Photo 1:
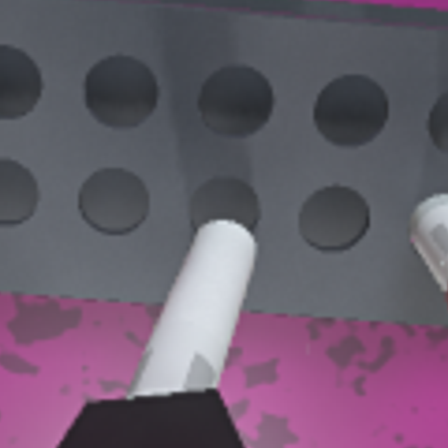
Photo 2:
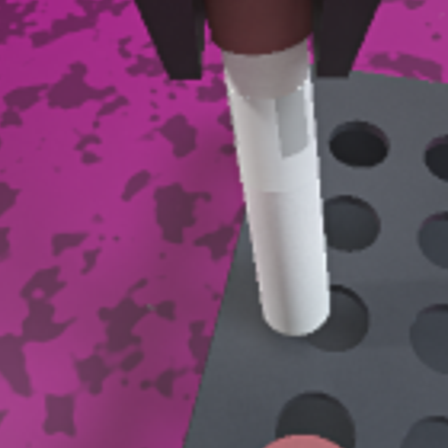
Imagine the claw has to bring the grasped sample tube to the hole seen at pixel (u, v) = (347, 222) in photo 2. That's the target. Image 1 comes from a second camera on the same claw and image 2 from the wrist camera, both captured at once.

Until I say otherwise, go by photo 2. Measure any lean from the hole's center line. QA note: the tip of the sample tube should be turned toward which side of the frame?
Left
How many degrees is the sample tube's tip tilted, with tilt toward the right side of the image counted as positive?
8°
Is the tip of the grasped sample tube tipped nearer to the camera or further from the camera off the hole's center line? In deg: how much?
Nearer, 13°
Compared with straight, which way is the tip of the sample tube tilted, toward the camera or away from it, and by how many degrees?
Toward the camera, 13°
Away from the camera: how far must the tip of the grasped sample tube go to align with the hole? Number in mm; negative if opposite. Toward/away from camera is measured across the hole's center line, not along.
+20.3
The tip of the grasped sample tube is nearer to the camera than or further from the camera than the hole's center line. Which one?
Nearer
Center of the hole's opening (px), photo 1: [114, 201]
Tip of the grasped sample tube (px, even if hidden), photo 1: [225, 246]
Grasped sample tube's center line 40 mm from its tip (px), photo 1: [174, 384]
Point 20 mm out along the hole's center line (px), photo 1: [105, 243]
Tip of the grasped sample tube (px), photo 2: [297, 310]
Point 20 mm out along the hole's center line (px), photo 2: [356, 158]
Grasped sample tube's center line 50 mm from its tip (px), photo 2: [266, 66]
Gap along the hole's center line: 1.5 mm
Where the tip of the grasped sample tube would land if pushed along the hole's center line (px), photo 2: [296, 314]
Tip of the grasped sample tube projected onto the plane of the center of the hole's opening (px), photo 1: [225, 243]
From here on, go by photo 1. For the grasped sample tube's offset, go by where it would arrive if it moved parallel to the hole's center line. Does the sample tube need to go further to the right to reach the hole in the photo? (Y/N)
N
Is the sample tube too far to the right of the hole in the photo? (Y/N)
Y
